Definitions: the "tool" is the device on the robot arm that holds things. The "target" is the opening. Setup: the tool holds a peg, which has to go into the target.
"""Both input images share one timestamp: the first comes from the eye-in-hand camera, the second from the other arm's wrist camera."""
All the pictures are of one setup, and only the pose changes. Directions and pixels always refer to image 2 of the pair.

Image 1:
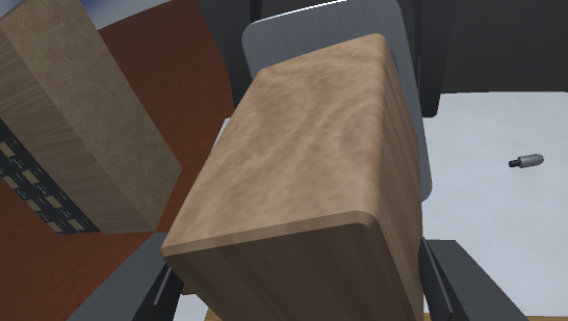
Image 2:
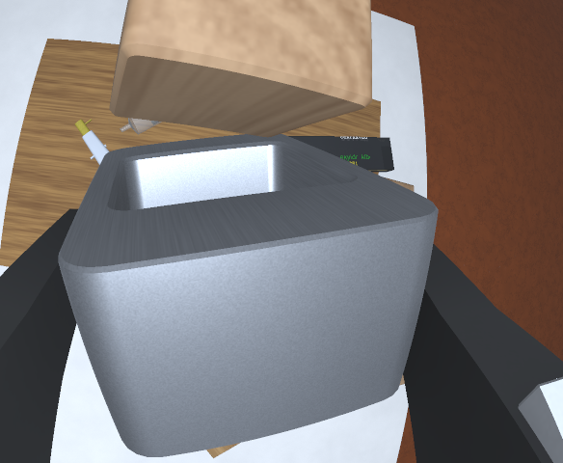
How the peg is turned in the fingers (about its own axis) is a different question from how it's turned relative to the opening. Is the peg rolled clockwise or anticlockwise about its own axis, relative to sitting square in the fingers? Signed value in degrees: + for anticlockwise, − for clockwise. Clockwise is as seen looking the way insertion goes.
25
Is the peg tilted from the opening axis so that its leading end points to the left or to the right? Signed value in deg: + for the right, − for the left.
-9
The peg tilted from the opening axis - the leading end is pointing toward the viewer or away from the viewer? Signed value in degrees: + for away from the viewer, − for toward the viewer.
-20
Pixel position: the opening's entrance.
[219, 164]
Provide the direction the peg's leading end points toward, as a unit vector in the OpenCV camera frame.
[-0.08, 0.99, 0.06]

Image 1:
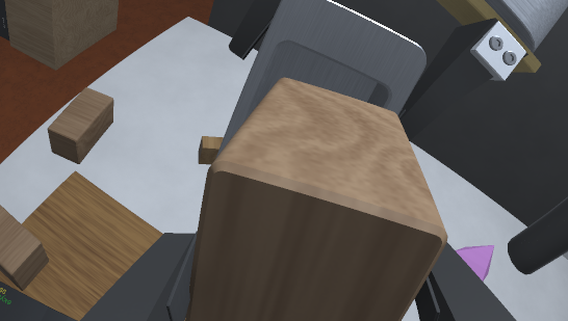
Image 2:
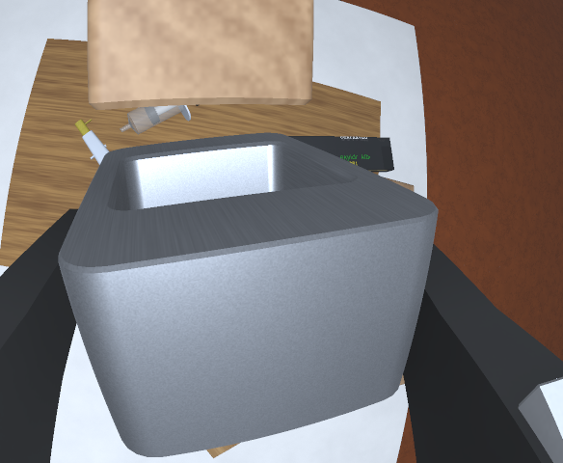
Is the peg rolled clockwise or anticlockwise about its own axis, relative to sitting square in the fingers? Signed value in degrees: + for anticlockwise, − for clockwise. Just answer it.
-15
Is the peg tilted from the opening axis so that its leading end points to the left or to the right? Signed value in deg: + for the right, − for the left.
-4
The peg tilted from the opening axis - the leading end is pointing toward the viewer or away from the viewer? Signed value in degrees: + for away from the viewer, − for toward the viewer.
-2
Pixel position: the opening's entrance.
[219, 164]
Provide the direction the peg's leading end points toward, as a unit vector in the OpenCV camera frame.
[-0.01, 0.93, 0.37]

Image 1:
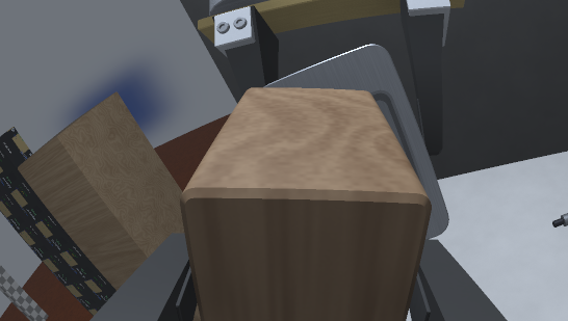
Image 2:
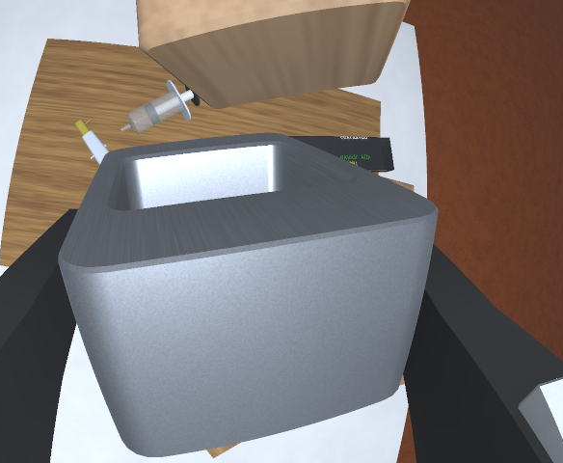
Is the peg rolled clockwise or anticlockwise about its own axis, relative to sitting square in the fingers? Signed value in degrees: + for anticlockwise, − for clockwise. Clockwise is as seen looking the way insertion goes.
0
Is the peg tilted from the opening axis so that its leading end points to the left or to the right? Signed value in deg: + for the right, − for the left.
6
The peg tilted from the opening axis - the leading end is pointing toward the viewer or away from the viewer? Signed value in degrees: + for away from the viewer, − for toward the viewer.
-21
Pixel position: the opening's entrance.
[219, 164]
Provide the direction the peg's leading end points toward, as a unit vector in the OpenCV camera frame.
[0.14, 0.99, 0.03]

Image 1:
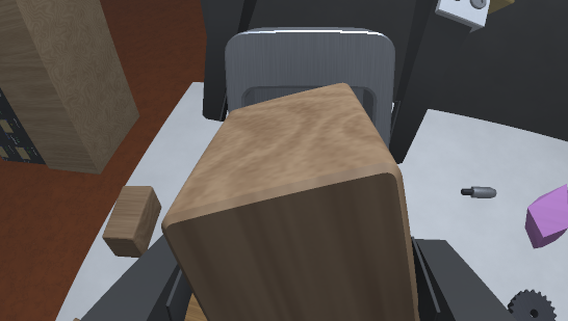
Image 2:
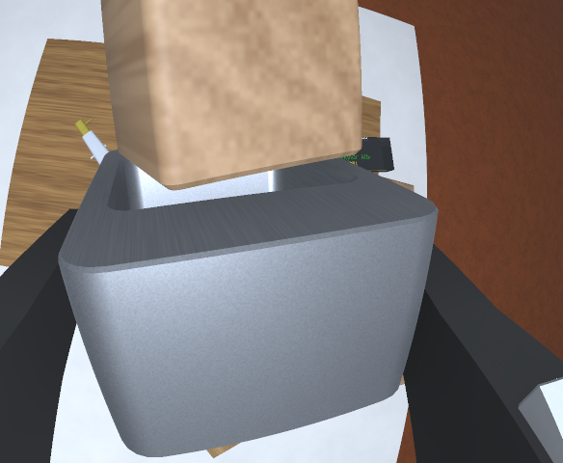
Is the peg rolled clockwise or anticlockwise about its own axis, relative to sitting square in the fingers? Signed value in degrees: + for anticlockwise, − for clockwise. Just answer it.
16
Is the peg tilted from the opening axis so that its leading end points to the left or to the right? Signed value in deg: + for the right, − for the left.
1
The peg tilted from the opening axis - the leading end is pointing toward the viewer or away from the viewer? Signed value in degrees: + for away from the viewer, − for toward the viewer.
0
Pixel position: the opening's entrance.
[219, 164]
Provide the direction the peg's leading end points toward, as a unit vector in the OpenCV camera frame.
[0.07, 0.91, 0.40]

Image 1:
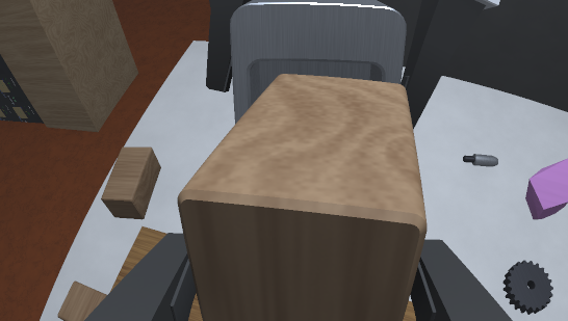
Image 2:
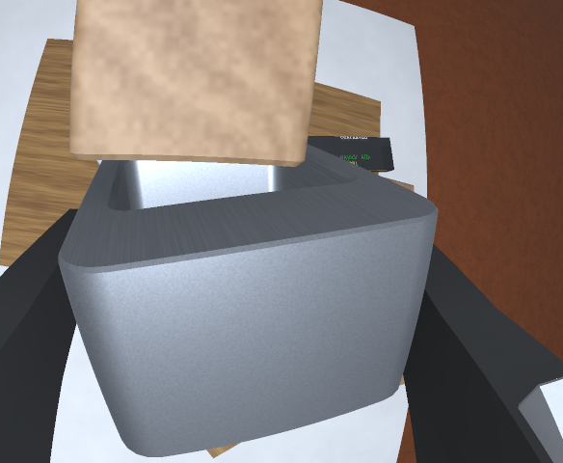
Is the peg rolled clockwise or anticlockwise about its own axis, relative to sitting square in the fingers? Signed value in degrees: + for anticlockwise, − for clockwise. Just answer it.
0
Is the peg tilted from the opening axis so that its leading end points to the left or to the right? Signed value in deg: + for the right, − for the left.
-9
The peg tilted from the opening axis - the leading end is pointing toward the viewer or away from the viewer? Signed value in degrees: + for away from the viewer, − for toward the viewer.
-1
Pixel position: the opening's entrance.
[219, 164]
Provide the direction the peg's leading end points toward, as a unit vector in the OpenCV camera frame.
[-0.09, 0.93, 0.36]

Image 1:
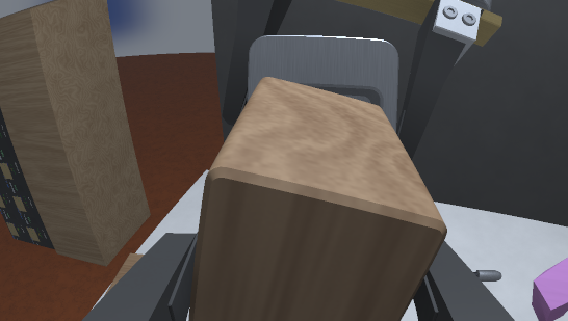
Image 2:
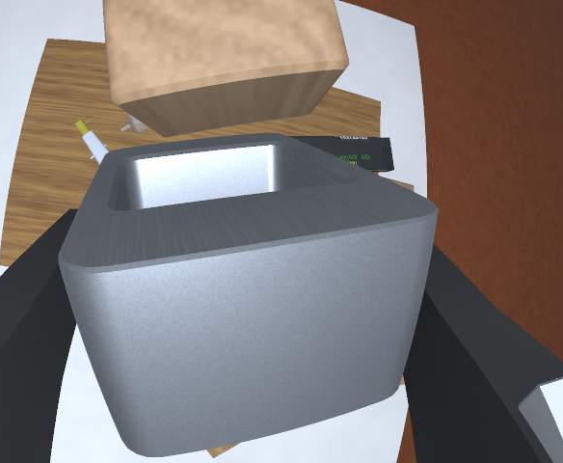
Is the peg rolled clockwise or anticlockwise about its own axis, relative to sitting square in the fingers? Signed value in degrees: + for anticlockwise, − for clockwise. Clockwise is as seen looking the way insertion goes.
-13
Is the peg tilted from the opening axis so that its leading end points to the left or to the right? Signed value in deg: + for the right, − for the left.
5
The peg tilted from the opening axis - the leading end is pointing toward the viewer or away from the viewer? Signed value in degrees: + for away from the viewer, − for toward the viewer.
-18
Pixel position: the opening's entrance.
[219, 164]
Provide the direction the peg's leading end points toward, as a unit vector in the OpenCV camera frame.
[0.16, 0.98, 0.09]
